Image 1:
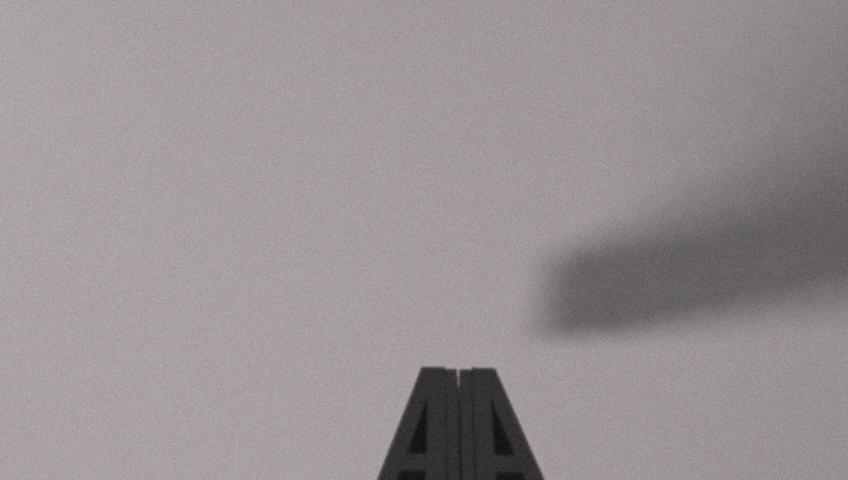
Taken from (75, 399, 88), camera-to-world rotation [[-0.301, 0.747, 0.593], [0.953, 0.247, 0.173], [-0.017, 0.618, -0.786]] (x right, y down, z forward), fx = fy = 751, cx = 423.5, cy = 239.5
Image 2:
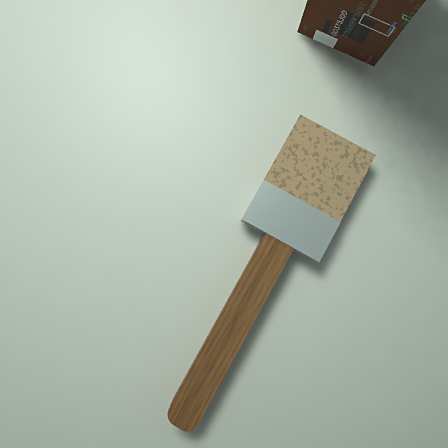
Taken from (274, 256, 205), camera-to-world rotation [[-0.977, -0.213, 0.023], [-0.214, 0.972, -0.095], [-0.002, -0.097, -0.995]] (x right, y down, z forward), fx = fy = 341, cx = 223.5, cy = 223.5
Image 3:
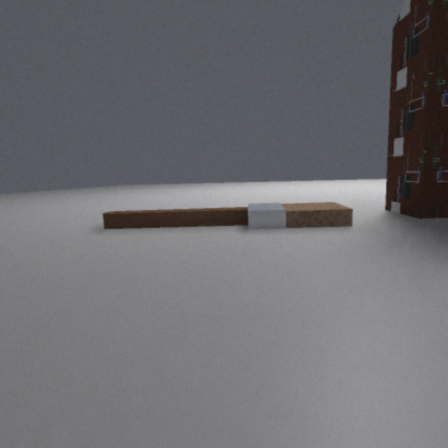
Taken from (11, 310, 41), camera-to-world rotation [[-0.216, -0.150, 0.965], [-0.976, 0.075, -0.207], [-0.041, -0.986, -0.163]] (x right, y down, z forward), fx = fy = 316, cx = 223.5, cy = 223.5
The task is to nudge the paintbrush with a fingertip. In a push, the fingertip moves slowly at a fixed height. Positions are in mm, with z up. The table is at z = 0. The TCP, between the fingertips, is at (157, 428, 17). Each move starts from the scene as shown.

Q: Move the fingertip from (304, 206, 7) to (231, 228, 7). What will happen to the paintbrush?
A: It slides, and turns clockwise by about 20° (seen from above).

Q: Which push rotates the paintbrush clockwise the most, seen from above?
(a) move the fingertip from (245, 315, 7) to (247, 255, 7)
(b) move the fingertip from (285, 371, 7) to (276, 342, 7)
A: (a)

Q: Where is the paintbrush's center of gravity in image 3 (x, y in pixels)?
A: (246, 215)
